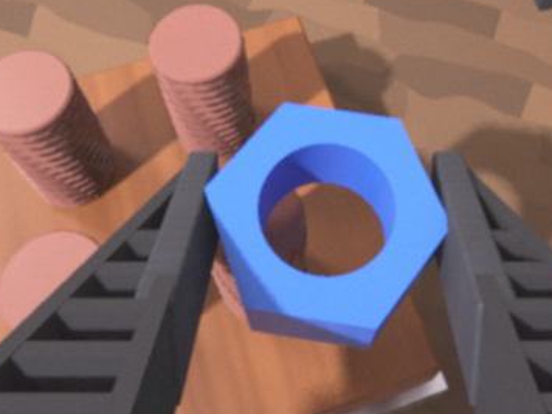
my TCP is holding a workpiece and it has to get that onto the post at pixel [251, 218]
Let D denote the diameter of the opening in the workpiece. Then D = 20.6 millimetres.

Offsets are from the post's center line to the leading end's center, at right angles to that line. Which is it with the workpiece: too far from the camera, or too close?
Too close to the camera, 7.8 mm.

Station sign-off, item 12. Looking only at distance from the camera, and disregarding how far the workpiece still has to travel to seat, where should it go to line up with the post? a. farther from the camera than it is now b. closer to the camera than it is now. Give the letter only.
a

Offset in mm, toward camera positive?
7.8 mm

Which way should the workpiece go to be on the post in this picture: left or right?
left

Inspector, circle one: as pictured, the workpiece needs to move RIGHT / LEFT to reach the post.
Left

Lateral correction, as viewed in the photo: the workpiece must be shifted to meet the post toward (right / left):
Left
